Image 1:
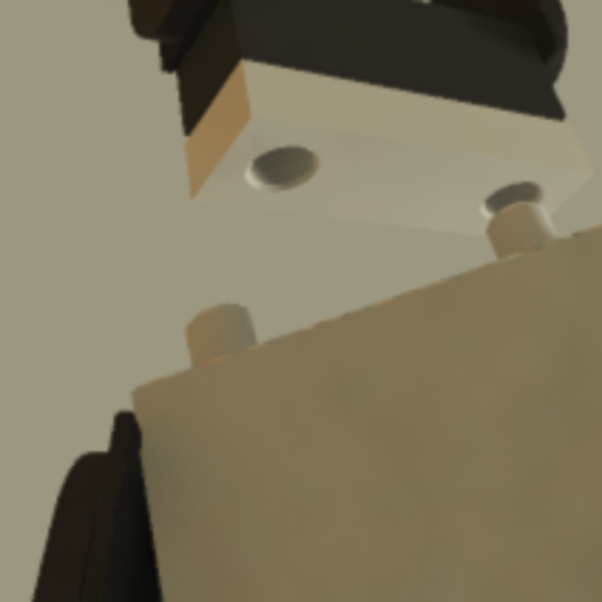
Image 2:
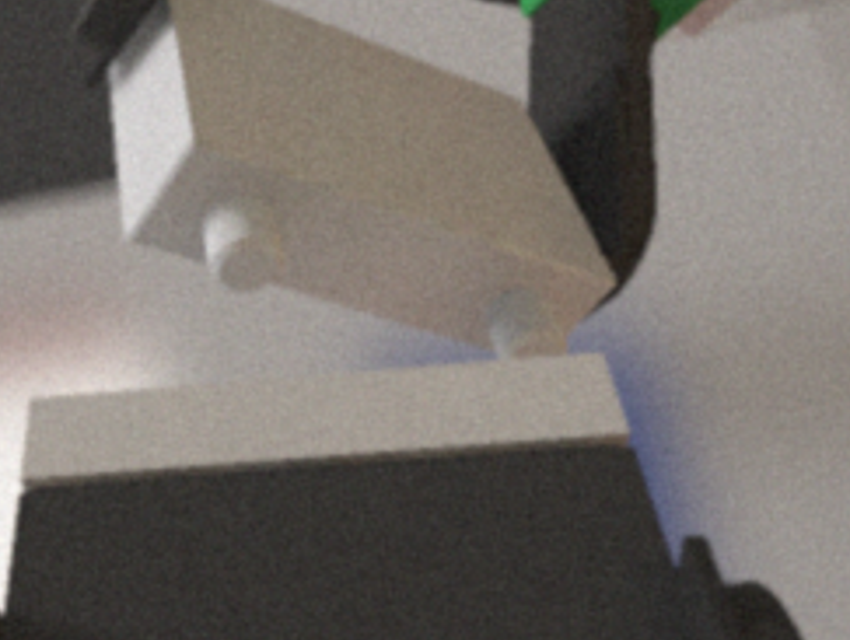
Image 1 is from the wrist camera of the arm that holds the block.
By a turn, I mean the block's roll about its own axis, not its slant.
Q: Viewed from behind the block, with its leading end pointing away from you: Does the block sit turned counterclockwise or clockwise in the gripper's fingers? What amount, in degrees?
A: Clockwise, 1.9°

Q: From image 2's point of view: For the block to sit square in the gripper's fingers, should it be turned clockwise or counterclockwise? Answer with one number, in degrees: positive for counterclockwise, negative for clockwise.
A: -1.9
